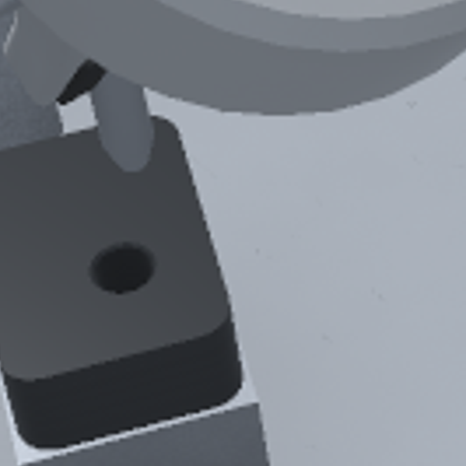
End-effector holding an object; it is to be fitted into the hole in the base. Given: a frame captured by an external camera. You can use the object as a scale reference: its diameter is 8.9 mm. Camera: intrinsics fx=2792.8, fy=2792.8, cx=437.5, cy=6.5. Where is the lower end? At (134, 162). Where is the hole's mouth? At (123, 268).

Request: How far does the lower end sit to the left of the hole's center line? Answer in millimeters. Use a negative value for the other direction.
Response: -5.8

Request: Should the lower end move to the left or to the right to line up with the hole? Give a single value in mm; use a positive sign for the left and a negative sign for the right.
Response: +5.8

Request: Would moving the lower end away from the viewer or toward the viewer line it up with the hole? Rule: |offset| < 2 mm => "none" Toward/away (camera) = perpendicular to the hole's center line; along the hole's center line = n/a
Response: away

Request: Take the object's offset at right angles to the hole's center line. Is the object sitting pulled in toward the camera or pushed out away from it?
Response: Pulled in toward the camera, 15.5 mm.

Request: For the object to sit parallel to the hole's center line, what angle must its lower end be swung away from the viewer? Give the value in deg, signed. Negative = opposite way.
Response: +8.1

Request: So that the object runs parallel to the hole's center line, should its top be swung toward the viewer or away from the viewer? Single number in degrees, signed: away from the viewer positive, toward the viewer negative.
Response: -8.1
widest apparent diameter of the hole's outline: 61 px
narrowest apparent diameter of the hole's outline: 45 px
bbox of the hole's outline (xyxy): [93, 245, 152, 291]
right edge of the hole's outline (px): (152, 261)
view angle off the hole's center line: 41.7°
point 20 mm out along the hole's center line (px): (106, 195)
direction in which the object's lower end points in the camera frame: [0.13, 0.80, 0.59]
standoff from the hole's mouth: 42.8 mm
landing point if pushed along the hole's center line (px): (167, 324)
